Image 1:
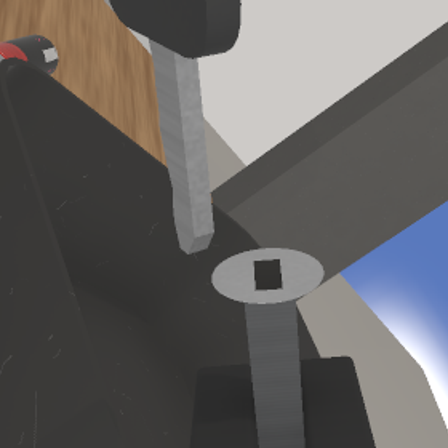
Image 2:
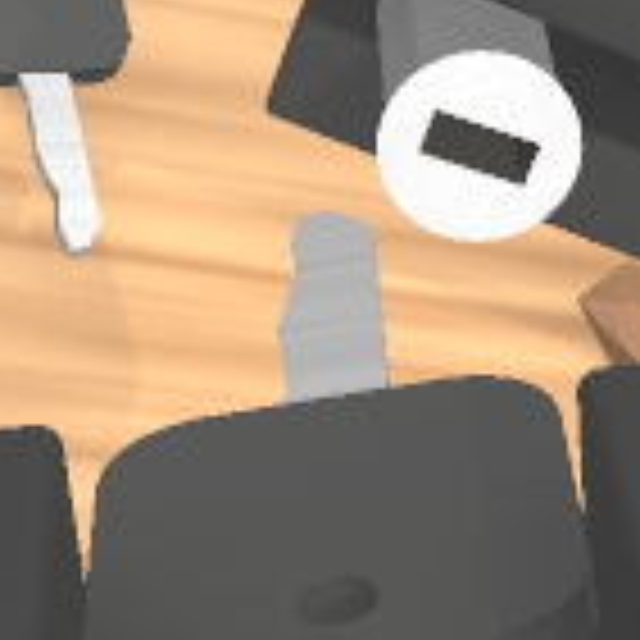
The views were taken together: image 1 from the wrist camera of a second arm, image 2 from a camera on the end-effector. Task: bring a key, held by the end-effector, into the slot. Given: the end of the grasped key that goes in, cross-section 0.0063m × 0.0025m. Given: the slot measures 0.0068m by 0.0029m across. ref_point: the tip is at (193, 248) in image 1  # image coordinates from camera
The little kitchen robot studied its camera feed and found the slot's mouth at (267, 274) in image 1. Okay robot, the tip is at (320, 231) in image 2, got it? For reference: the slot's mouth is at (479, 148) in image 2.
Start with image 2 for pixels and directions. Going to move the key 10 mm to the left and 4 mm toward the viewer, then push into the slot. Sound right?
No. That move goes the wrong way. Turn the key 29.0° clockwise, as seen from its rear end. Shift the key 10 mm to the right and 4 mm toward the viewer. Then slide it straight in.
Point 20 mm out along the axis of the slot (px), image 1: (253, 93)
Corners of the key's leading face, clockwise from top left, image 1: (180, 248), (199, 242), (207, 248), (188, 254)
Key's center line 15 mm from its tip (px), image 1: (179, 121)
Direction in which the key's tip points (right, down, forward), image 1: [0.00, 0.81, 0.59]
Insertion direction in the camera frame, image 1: [0.02, 0.81, 0.59]
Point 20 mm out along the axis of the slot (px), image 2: (505, 307)
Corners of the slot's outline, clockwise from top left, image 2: (434, 108), (541, 144), (523, 186), (417, 151)
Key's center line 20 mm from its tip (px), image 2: (329, 393)
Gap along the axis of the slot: 0 mm
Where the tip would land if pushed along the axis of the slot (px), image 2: (320, 230)
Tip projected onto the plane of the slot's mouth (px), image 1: (194, 249)
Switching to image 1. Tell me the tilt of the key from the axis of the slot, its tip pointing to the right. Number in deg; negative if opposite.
-1.2
